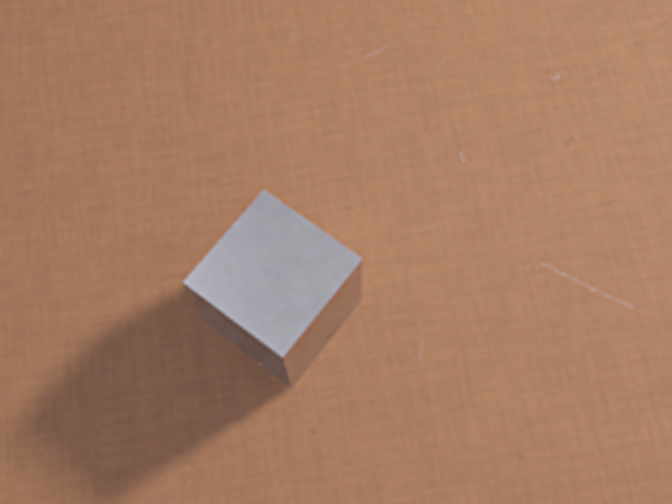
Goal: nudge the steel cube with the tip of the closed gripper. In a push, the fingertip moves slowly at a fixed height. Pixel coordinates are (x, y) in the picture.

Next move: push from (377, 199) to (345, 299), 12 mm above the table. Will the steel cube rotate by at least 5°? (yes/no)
yes
